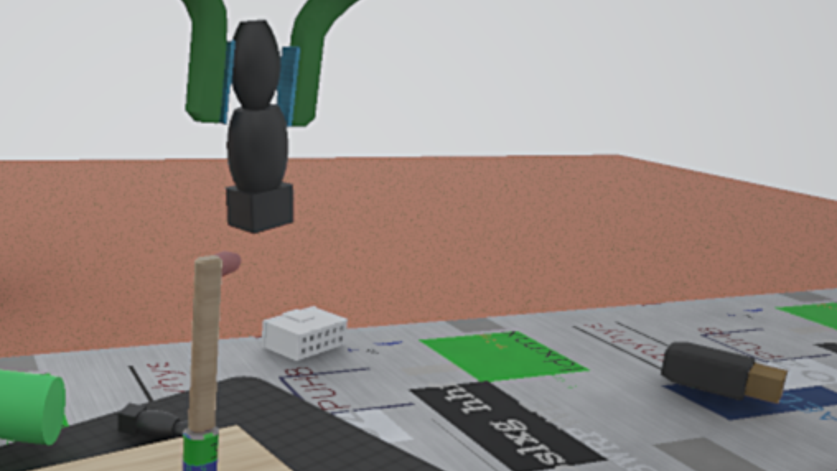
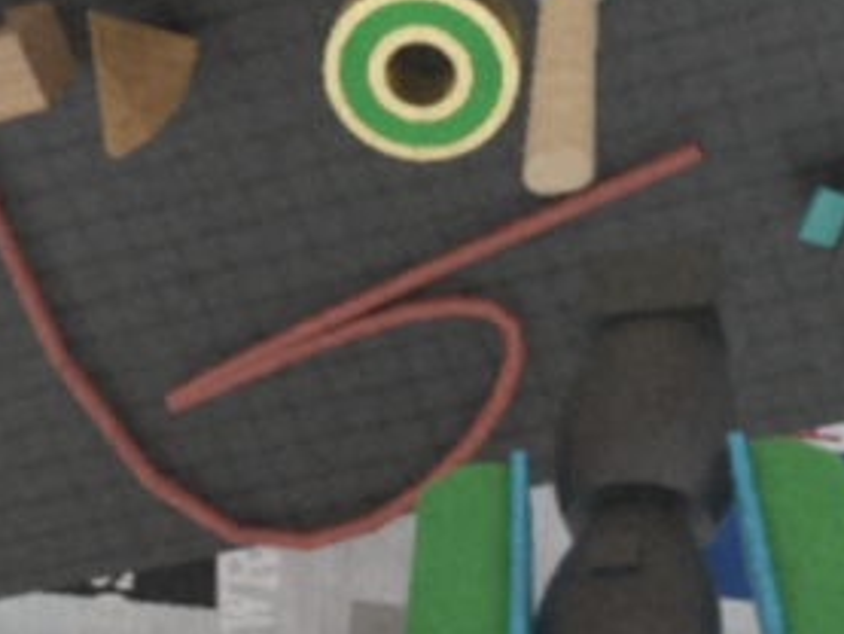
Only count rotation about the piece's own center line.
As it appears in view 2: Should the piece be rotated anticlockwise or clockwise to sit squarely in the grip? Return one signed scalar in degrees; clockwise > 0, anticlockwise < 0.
9
